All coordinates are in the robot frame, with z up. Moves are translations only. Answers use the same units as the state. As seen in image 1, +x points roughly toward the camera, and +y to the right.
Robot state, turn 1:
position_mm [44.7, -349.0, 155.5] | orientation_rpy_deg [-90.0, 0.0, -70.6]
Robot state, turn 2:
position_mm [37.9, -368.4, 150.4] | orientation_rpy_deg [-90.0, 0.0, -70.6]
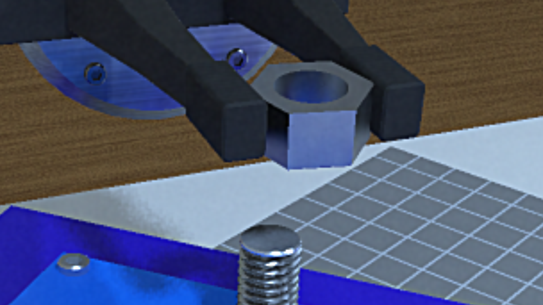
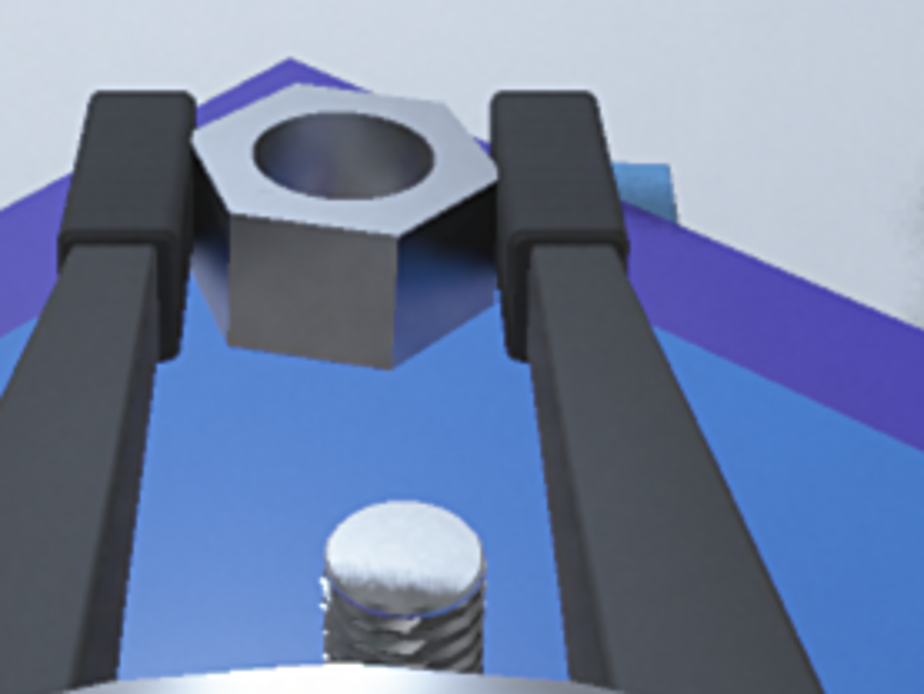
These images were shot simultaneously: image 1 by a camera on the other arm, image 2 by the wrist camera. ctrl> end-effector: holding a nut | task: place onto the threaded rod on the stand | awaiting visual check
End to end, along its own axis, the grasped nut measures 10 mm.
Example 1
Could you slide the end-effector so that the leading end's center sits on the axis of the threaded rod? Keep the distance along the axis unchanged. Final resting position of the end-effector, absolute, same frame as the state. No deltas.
[36.3, -374.0, 150.4]
